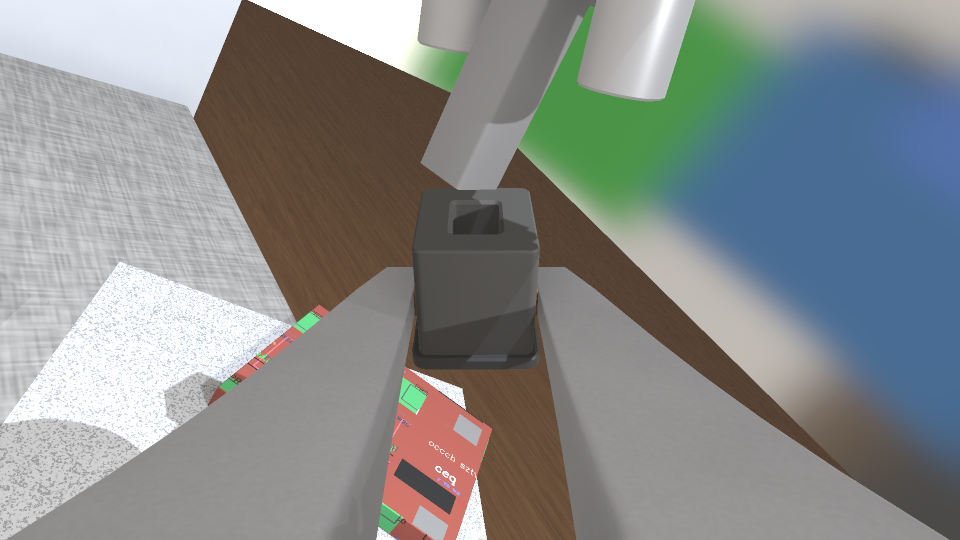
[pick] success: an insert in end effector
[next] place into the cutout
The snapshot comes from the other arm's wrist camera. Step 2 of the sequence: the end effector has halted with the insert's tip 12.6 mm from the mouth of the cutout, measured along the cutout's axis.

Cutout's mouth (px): (475, 216)
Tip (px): (459, 176)
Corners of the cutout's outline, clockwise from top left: (452, 201), (498, 201), (501, 232), (450, 232)
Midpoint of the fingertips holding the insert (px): (531, 68)
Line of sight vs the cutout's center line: 62 degrees
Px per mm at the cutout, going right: 4.9
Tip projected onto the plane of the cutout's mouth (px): (460, 237)
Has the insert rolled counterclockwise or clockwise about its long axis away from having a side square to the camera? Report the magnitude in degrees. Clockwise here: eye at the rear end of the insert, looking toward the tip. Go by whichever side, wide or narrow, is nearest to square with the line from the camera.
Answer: Clockwise, 31 degrees
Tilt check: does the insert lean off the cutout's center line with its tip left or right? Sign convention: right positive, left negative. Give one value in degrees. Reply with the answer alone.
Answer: -25
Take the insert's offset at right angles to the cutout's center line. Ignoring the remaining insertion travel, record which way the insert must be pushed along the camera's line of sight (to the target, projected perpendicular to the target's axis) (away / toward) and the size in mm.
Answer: Away, 8 mm
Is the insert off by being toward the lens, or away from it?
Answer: Toward the lens, 8 mm.
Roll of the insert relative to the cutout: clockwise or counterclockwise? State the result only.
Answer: Clockwise
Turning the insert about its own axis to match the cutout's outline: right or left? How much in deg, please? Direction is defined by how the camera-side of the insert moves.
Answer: Right, 38 degrees
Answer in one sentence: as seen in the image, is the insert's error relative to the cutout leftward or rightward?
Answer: Its error is leftward.
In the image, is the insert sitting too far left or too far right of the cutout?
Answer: Left
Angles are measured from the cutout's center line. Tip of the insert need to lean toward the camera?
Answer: No
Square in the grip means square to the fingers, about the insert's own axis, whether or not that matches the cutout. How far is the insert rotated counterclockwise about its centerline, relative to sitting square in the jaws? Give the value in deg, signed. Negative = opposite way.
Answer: 2
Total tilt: 26 degrees
